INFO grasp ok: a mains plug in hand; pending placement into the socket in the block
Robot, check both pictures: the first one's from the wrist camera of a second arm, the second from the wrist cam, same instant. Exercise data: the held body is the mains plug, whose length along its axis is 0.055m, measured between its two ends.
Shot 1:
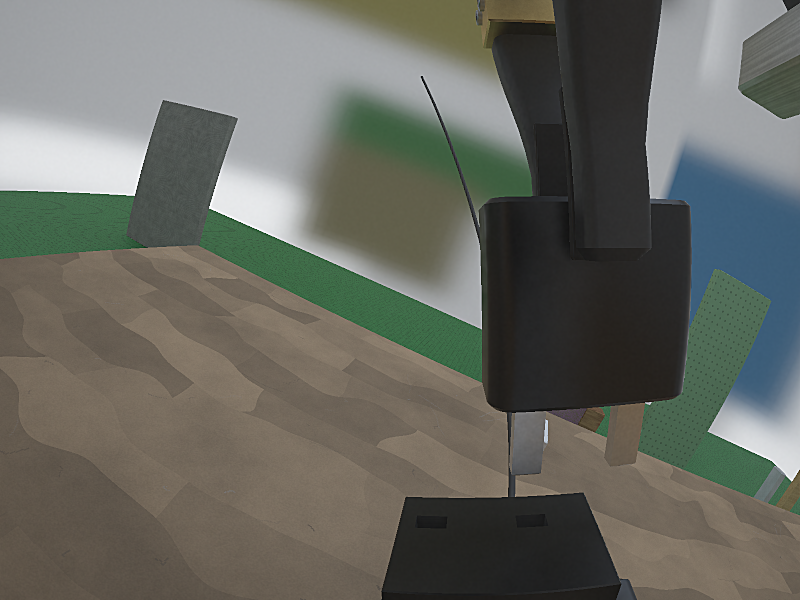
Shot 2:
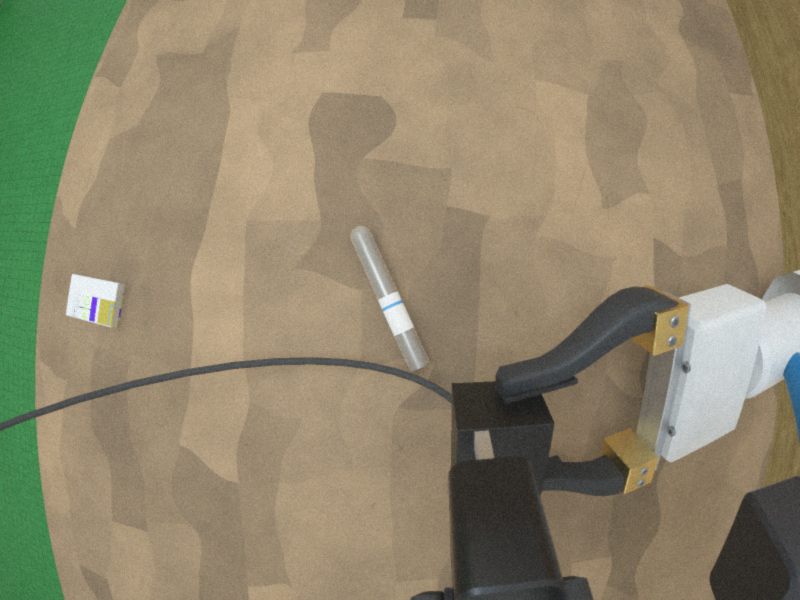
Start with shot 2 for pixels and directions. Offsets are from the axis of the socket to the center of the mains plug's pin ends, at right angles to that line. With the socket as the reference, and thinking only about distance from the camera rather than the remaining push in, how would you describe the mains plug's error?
Closer to the camera than the target
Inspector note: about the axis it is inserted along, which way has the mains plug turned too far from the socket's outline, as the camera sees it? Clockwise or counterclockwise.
counterclockwise
